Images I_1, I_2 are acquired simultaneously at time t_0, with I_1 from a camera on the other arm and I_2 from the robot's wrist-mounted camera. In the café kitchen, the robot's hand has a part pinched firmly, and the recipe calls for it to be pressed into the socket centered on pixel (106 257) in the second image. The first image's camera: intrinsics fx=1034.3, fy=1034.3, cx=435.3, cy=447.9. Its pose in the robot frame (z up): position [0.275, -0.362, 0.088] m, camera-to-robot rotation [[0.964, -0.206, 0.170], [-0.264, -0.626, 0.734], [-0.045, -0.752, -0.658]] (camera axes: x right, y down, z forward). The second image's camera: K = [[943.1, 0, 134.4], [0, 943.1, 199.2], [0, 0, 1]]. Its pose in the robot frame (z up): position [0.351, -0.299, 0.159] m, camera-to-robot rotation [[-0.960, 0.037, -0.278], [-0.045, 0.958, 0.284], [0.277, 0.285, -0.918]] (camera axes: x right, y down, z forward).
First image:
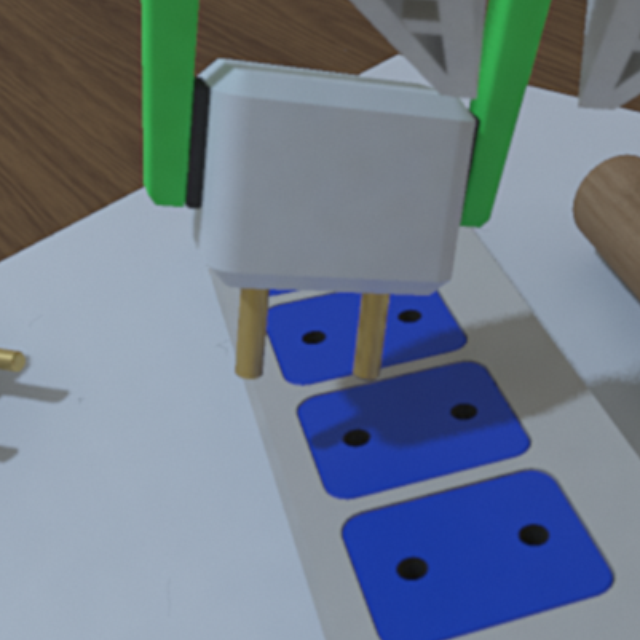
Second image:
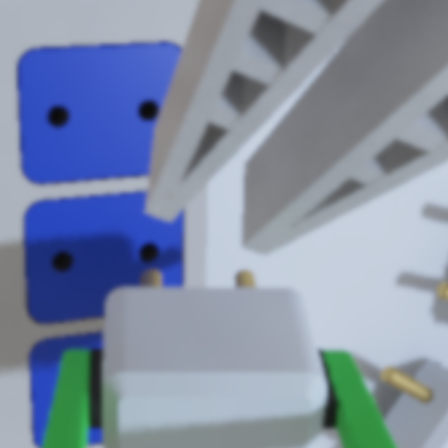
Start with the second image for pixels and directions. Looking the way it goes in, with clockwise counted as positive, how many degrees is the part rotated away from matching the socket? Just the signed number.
-2

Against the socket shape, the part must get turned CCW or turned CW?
CW

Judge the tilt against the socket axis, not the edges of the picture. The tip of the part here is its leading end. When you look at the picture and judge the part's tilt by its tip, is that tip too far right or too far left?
The tip is too far right.

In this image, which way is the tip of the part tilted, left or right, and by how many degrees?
Right, 16 degrees

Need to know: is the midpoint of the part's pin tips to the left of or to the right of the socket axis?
right

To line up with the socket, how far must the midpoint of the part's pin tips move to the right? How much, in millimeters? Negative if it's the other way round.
-15.7

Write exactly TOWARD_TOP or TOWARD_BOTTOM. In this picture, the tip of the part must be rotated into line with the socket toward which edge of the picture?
TOWARD_BOTTOM
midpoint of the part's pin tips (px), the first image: (308, 376)
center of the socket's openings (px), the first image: (410, 424)
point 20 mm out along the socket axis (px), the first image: (403, 326)
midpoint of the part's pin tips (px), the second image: (197, 276)
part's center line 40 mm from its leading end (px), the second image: (211, 415)
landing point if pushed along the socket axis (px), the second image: (176, 253)
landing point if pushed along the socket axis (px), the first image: (319, 443)

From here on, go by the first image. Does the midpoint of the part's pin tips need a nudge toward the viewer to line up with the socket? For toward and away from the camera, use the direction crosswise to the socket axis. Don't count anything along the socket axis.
no

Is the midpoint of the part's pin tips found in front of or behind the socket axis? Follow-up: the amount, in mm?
in front, 2.1 mm
